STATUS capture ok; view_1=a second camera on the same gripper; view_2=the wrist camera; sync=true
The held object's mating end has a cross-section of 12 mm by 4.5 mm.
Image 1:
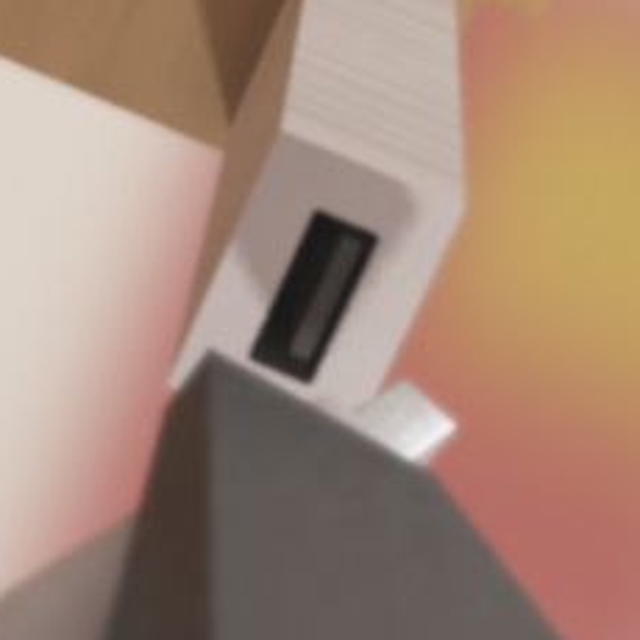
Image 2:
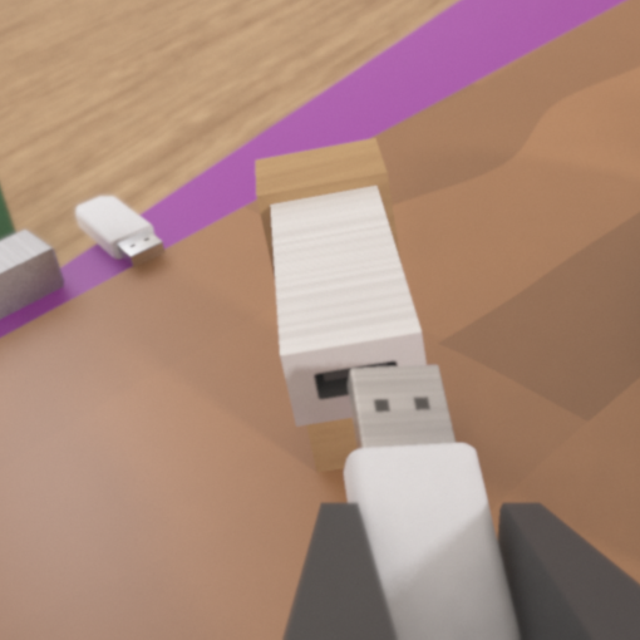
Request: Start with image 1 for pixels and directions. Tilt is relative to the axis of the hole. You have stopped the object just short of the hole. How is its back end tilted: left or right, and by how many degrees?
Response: Left, 23°
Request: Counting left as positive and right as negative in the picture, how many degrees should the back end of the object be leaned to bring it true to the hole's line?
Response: -23°
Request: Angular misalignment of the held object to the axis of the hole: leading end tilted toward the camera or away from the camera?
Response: away
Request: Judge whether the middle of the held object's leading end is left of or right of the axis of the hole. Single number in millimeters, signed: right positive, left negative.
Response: +5
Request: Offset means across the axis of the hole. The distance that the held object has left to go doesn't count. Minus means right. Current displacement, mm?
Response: -5 mm
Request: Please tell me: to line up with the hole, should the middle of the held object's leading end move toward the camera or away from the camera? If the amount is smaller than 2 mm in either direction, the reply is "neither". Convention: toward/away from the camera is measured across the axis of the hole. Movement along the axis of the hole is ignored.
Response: toward
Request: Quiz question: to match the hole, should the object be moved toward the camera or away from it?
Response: Toward it
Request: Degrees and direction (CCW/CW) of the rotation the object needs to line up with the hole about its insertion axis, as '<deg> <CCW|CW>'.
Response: 11 CCW
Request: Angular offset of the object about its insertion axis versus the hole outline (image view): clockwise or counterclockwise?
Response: clockwise
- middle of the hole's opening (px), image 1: (312, 298)
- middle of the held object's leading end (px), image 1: (378, 465)
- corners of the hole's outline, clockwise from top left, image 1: (314, 206), (382, 235), (311, 387), (244, 359)
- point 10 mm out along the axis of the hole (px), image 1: (305, 367)
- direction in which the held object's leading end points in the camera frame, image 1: [0.50, -0.02, 0.86]
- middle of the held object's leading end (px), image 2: (392, 373)
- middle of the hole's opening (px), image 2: (357, 380)
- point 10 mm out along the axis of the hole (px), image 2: (365, 425)
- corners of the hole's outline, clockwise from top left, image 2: (313, 373), (396, 359), (401, 386), (318, 400)
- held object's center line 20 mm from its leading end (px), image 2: (419, 520)
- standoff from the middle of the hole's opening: 9 mm
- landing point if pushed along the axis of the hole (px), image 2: (383, 335)
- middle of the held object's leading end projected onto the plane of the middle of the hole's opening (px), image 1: (381, 398)
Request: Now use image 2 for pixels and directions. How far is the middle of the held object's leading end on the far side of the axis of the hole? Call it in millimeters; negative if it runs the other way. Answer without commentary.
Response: -7
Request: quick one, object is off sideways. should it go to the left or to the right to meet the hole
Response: to the left
